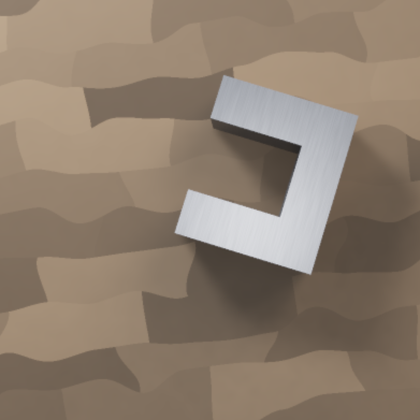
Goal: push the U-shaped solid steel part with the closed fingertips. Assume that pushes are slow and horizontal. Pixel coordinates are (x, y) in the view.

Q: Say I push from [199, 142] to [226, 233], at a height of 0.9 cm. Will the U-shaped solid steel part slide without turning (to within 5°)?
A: No
